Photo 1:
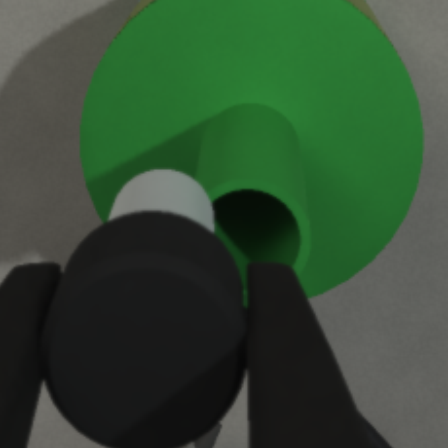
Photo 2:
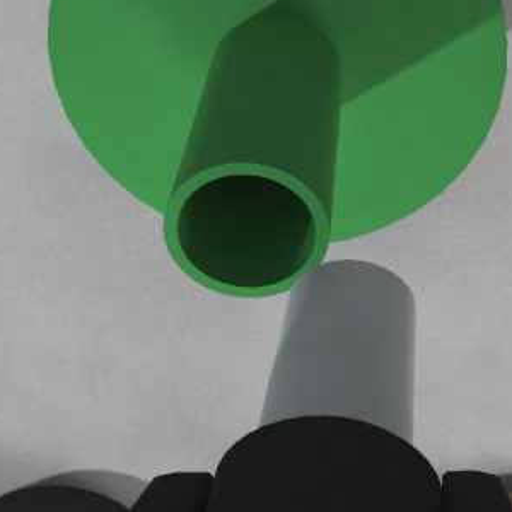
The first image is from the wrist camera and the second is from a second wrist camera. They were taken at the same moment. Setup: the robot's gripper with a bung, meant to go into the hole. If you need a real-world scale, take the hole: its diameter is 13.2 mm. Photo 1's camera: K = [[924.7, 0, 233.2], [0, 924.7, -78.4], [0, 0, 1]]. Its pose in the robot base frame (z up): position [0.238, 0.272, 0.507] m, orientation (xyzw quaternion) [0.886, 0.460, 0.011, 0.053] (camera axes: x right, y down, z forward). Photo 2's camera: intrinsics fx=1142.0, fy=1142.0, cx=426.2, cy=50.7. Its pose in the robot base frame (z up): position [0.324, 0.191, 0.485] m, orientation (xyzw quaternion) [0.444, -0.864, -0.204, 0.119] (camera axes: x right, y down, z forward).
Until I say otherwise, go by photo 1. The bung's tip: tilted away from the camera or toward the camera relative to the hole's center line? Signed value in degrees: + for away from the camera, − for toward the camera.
3

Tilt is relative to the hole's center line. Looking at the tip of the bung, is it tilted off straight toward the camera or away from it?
Away

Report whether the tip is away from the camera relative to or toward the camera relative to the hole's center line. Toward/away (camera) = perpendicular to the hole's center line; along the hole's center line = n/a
Toward

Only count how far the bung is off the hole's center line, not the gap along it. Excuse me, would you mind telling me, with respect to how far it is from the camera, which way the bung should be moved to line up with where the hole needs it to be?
Farther from the camera

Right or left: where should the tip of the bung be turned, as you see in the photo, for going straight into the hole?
right

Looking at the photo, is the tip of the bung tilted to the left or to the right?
To the left.
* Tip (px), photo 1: (162, 219)
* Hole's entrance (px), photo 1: (247, 239)
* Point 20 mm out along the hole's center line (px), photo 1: (245, 325)
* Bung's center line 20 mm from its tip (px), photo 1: (152, 296)
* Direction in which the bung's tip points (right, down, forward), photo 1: [-0.03, -0.06, 1.00]
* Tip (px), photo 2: (351, 309)
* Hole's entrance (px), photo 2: (246, 232)
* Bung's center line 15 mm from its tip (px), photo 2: (335, 437)
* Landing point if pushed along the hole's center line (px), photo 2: (353, 272)
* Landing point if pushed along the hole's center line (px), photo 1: (167, 200)

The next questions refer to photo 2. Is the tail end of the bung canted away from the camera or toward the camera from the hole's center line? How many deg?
3° away

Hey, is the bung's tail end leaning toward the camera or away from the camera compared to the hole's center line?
Away

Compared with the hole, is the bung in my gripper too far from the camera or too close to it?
It's too far from the camera.
